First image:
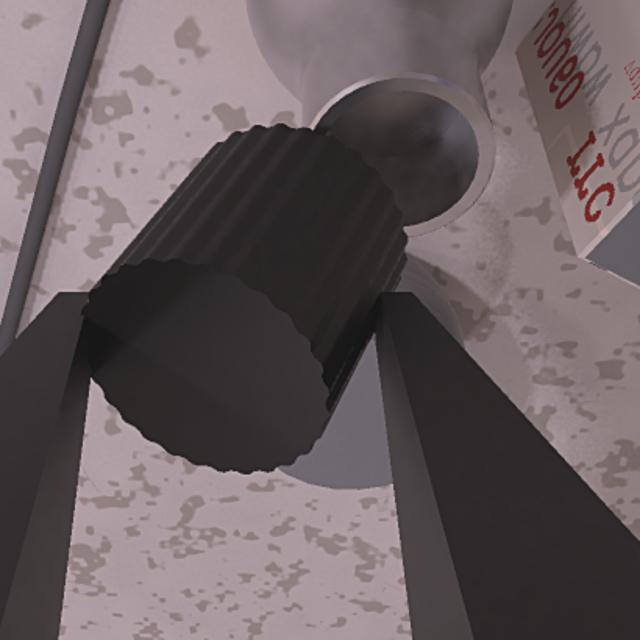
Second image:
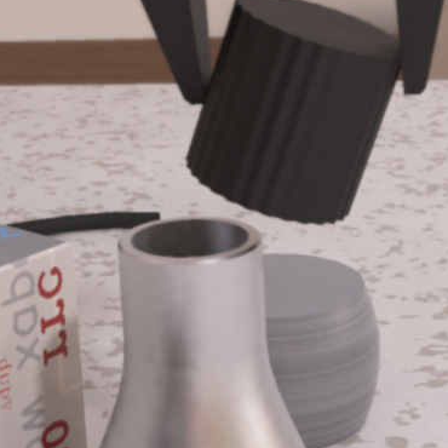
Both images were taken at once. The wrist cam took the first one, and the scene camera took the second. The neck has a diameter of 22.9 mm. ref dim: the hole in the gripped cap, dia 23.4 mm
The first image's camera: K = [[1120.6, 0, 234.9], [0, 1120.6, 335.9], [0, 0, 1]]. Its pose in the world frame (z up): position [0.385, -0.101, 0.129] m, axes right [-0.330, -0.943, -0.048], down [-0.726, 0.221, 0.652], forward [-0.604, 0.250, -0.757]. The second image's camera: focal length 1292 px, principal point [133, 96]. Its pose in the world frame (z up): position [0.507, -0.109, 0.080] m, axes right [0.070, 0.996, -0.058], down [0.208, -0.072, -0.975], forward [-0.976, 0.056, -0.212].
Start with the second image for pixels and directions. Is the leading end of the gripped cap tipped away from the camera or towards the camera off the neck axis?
away
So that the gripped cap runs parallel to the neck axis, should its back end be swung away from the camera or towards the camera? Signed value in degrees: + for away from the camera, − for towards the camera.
5
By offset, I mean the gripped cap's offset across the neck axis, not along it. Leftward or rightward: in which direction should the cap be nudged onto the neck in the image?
Leftward
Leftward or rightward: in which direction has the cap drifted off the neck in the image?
Rightward
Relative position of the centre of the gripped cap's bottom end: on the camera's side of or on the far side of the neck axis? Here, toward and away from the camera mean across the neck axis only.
far side
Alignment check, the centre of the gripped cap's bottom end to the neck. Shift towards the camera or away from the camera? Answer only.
towards
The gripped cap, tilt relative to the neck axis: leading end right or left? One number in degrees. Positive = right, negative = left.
-19
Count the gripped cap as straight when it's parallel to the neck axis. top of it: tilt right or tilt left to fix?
left
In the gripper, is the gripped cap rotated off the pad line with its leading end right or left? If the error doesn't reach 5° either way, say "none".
left
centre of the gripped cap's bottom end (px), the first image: [295, 229]
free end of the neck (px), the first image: [398, 162]
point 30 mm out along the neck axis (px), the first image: [417, 325]
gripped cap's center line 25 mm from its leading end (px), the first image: [209, 359]
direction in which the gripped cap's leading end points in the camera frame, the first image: [0.38, -0.59, 0.71]
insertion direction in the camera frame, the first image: [0.05, -0.65, 0.76]
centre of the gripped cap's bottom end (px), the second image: [267, 184]
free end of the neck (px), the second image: [189, 237]
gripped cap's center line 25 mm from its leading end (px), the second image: [316, 37]
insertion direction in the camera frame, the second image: [0.06, 0.98, 0.21]
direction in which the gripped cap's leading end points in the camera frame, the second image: [-0.27, 0.91, 0.31]
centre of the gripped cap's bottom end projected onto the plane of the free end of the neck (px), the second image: [269, 230]
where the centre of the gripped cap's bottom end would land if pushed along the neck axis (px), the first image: [295, 192]
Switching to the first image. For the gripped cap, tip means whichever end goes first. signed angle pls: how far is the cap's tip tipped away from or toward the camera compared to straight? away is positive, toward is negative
+3°
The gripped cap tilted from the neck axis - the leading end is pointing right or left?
right
